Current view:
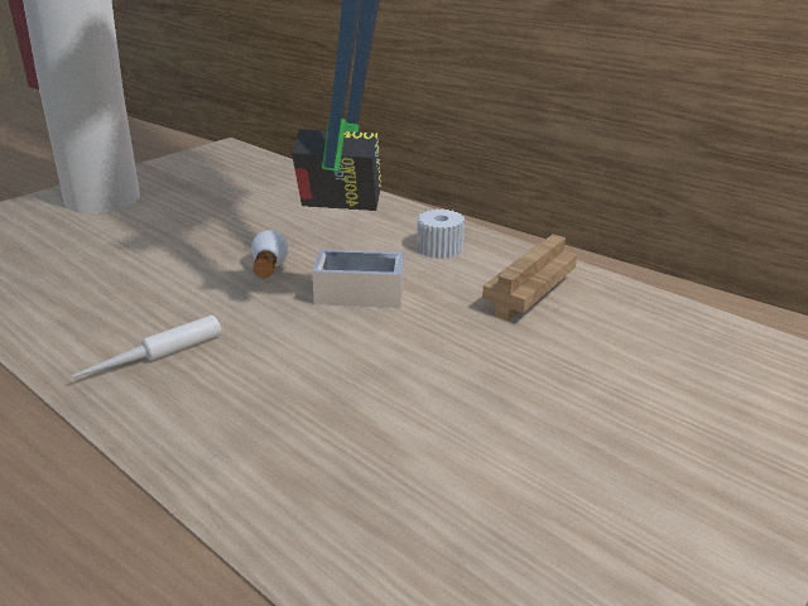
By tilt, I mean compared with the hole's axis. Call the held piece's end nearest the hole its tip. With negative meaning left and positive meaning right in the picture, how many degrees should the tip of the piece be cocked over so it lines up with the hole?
-4°
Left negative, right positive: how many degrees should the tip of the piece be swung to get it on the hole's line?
-4°
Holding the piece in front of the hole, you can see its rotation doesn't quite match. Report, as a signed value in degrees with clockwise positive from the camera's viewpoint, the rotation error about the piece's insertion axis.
+4 degrees
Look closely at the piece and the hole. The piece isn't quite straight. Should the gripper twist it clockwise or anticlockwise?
anticlockwise
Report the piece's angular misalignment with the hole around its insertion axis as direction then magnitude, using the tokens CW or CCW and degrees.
CW 4
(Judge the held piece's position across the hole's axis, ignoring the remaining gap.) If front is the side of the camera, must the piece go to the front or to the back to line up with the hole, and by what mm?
To the back, 5.8 mm.
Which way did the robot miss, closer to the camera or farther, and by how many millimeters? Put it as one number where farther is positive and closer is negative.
-5.8 mm
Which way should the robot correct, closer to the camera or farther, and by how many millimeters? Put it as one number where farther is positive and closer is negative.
+5.8 mm
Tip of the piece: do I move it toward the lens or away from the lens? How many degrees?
Toward the lens, 22°
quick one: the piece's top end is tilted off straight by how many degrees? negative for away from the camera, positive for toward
+22°
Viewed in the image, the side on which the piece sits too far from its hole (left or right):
Left
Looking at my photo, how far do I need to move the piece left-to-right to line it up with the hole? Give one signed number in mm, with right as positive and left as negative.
+9.3 mm
